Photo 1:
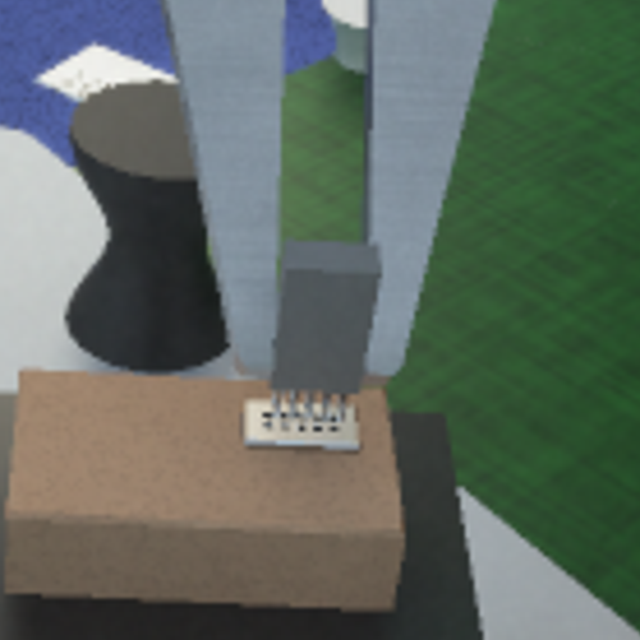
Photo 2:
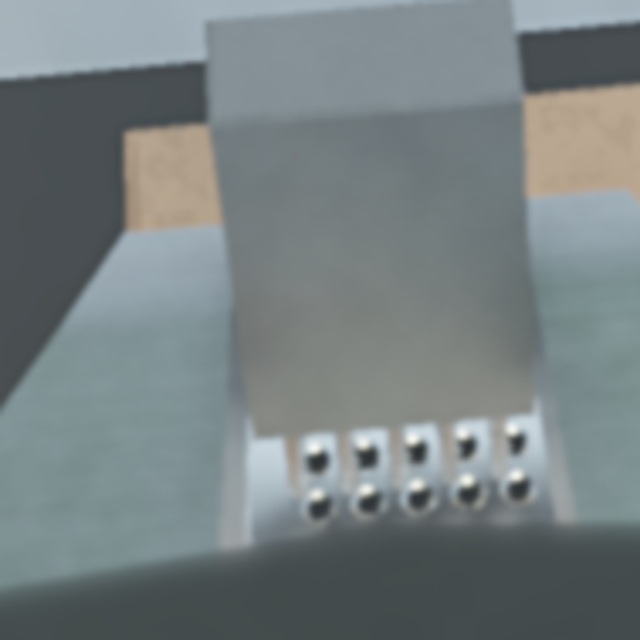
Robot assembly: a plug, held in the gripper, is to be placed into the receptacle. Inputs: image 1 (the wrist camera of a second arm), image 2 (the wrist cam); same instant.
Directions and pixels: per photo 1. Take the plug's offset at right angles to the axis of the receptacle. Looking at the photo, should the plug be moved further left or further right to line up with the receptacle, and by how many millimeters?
Further left, 1 mm
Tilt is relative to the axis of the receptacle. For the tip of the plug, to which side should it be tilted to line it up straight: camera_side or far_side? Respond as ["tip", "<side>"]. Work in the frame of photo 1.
["tip", "camera_side"]
